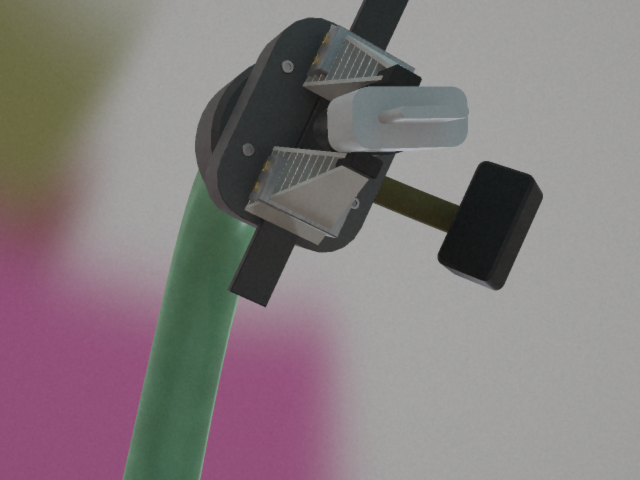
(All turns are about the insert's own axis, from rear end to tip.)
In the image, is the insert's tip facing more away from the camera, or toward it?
Toward
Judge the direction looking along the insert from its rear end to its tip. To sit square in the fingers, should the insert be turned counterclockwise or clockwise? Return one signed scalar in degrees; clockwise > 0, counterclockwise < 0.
-28
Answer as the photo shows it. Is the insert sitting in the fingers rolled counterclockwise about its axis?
Yes
